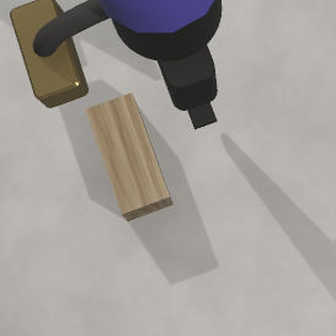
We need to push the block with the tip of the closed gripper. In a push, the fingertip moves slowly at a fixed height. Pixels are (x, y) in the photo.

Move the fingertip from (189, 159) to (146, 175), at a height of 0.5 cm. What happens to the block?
It slides, and turns clockwise by about 10° (seen from above).
